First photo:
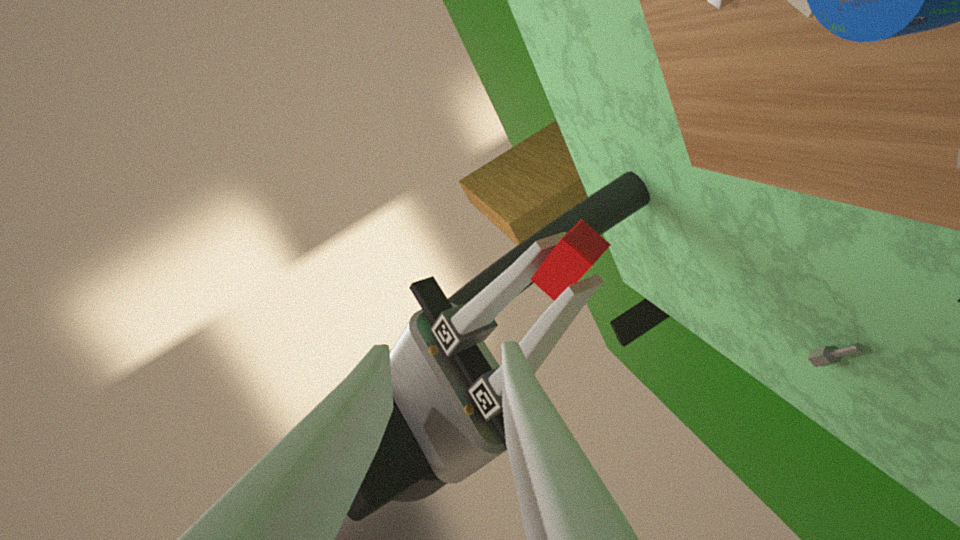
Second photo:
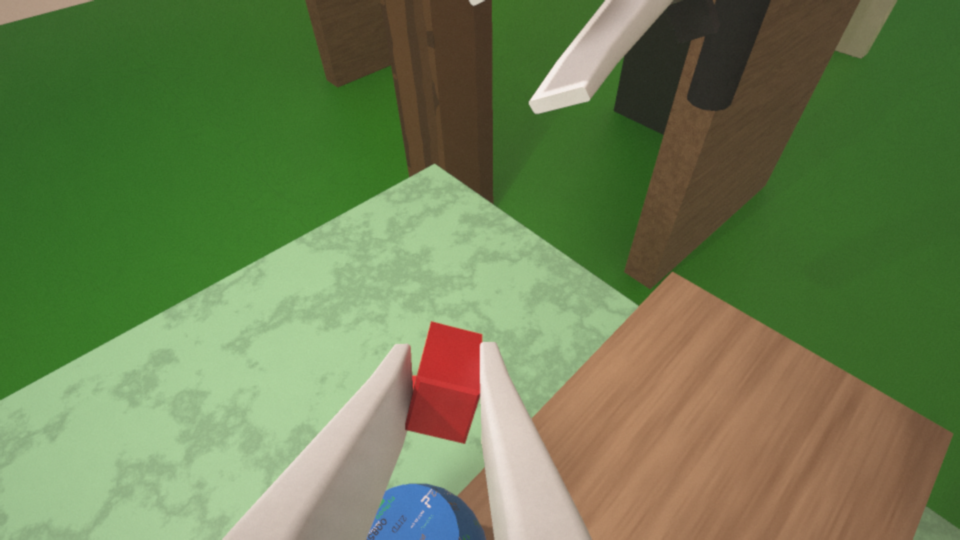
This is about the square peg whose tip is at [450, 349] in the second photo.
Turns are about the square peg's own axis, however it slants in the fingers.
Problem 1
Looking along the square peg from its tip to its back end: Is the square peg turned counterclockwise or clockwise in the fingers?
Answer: counterclockwise
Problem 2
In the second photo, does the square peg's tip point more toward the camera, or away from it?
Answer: away
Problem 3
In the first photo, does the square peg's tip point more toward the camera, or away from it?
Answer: toward
